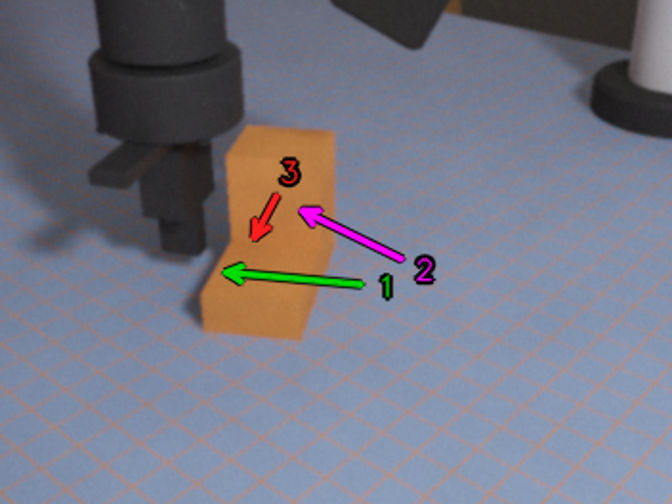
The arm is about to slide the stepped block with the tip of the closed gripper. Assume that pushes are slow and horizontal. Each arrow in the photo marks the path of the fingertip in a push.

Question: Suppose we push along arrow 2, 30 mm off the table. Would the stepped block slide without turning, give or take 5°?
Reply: No.
